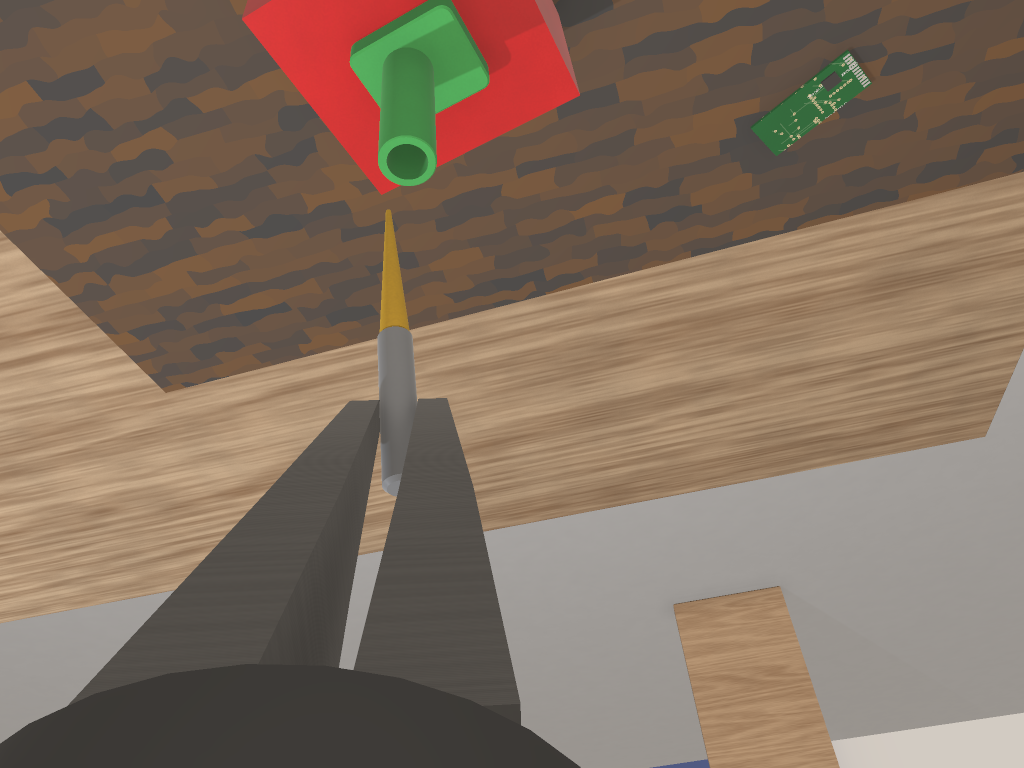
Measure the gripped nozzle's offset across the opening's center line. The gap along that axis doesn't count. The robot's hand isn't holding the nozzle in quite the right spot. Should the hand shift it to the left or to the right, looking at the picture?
It should shift it to the right.
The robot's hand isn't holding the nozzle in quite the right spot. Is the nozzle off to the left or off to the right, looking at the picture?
It's off to the left.
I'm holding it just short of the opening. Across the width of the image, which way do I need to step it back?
To the right.
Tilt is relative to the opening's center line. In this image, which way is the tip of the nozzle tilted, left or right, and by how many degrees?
Left, 3 degrees
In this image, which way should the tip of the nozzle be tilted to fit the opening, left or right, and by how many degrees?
Right, 3 degrees
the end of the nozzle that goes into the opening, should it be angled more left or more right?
right
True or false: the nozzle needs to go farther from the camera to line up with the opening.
True
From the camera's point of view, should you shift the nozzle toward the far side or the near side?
The far side
